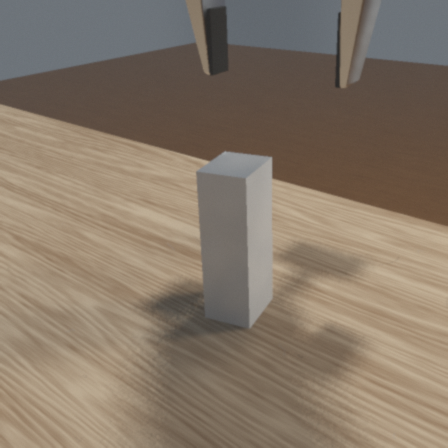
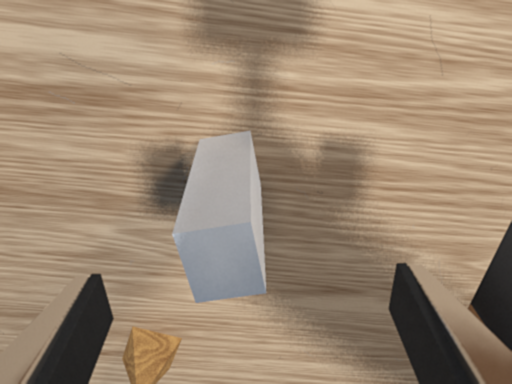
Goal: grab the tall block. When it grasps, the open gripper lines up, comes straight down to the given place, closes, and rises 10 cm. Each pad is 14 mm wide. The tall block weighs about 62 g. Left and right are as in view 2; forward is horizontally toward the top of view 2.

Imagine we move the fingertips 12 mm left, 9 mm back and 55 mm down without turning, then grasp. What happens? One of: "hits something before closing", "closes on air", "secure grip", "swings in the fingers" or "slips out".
secure grip

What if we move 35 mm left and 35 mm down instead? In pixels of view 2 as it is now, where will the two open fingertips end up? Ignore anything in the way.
(30, 215) and (243, 207)

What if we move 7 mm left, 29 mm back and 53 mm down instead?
(145, 253) and (317, 247)
